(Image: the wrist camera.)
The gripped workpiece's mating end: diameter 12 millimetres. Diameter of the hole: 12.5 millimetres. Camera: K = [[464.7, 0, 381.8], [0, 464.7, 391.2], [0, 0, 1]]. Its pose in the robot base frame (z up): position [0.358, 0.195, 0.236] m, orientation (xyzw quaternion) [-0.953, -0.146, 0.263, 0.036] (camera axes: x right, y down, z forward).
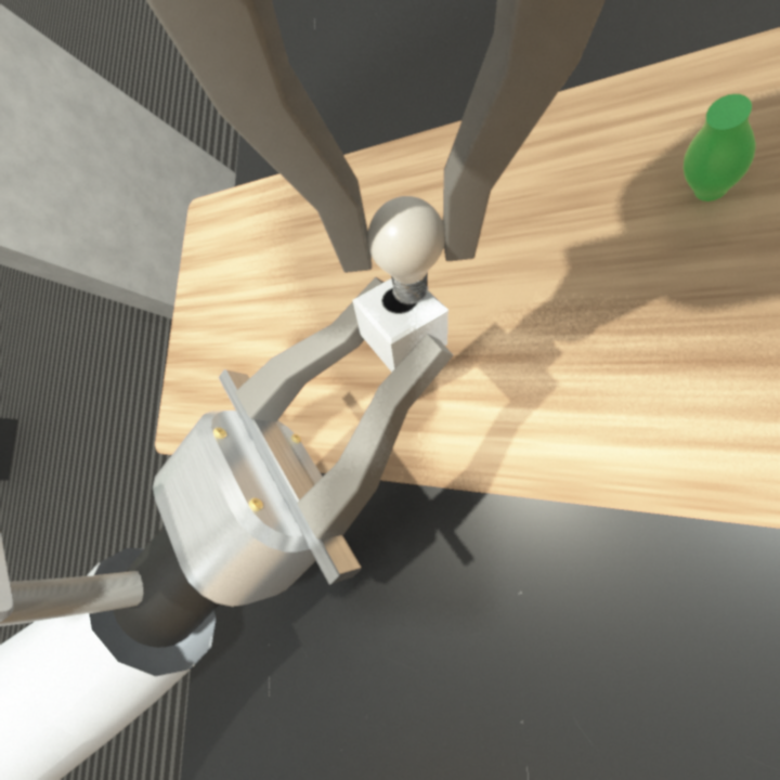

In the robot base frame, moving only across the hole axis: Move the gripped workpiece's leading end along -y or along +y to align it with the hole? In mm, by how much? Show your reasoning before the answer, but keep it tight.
Move right ≈ -3.9 mm, along [0.83, 0.38, -0.42]
Move farther from the camera ≈ -3.1 mm, along [-0.52, 0.80, -0.29]
y: -3.9 × 0.38 + -3.1 × 0.8 = -4.0 mm
Answer: -y, 4.0 mm
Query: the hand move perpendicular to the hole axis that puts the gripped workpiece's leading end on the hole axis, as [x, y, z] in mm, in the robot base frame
[-1.6, -3.9, 2.5]
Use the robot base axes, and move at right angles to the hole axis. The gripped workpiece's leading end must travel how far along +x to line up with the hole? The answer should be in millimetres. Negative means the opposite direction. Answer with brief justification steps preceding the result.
Move right ≈ -3.9 mm, along [0.83, 0.38, -0.42]
Move farther from the camera ≈ -3.1 mm, along [-0.52, 0.80, -0.29]
x: -3.9 × 0.83 + -3.1 × -0.52 = -1.6 mm
Answer: -1.6
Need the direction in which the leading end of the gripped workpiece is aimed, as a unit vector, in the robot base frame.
[-0.29, -0.33, -0.90]
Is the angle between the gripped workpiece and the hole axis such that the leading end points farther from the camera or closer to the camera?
Farther
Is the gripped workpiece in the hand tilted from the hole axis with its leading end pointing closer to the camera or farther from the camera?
Farther
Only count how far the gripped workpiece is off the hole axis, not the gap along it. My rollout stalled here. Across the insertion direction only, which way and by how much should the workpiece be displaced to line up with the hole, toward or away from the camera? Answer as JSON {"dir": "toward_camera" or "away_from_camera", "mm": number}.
{"dir": "toward_camera", "mm": 3.1}
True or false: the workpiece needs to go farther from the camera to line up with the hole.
False
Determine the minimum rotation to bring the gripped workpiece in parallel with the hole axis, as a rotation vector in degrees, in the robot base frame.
[-7, -3, 3]
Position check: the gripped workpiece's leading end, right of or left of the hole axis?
Right
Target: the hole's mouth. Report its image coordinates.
[399, 299]
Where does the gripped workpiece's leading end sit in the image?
[410, 289]
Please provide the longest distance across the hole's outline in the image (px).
37 px
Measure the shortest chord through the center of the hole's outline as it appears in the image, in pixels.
28 px
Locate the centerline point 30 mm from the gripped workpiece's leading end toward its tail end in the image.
[405, 227]
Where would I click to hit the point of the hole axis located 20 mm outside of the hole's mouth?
[395, 254]
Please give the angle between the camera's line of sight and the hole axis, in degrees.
42°
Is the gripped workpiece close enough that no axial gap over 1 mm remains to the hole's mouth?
Yes
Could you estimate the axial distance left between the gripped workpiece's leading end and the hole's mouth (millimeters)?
1.0 mm
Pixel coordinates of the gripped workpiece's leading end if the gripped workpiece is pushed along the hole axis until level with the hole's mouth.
[410, 291]
